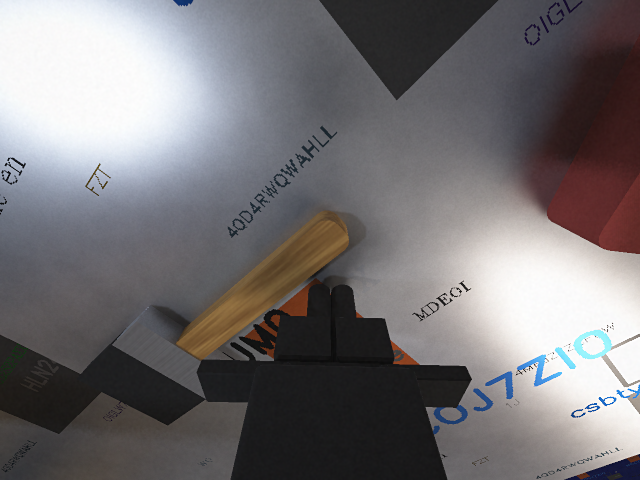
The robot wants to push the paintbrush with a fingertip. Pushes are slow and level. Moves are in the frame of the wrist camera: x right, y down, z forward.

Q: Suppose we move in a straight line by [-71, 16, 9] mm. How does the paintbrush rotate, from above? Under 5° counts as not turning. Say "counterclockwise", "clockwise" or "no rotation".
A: counterclockwise
